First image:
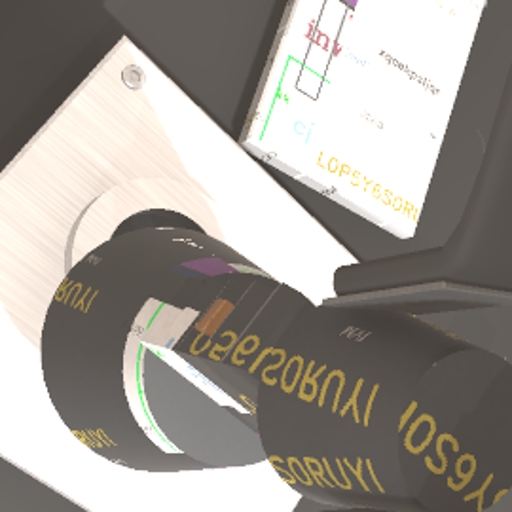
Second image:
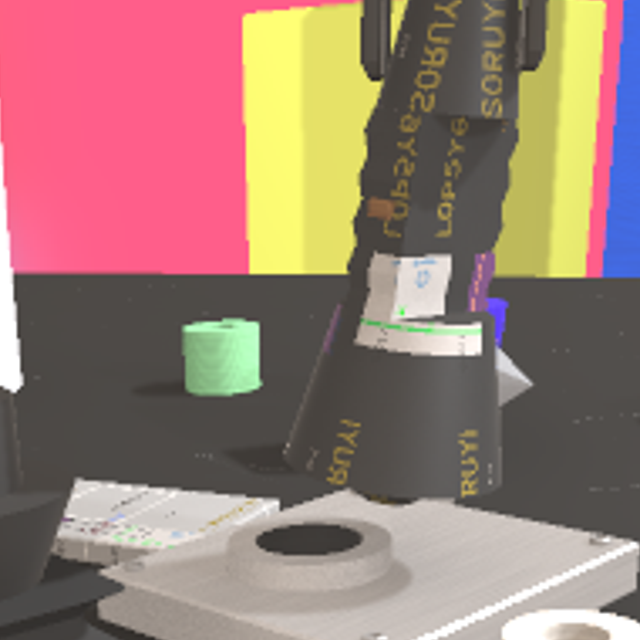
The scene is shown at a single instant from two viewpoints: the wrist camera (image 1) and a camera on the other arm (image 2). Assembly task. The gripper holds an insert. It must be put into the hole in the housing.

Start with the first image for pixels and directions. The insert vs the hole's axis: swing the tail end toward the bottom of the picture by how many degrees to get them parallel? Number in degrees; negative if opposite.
-7
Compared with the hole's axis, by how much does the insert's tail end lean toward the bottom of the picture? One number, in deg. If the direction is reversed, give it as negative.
+7
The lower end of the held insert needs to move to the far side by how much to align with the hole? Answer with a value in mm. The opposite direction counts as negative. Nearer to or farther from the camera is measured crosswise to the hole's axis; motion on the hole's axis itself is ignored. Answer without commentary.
+8
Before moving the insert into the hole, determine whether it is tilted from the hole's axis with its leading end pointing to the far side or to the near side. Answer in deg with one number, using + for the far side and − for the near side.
+3
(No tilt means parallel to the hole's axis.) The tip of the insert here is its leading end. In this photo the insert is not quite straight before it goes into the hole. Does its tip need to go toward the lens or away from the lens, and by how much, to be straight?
Toward the lens, 3°
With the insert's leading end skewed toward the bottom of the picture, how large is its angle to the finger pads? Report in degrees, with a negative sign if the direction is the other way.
-8
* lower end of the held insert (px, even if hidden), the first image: x=160, y=348
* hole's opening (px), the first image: x=165, y=267
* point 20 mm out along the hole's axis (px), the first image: x=208, y=252
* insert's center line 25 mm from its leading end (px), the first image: x=217, y=364
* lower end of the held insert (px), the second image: x=387, y=497
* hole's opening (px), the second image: x=309, y=539
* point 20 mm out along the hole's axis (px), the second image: x=307, y=435
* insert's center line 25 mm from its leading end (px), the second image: x=408, y=359
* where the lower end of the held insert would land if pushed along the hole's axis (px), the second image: x=386, y=546
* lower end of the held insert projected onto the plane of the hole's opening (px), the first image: x=141, y=351
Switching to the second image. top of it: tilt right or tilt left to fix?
left
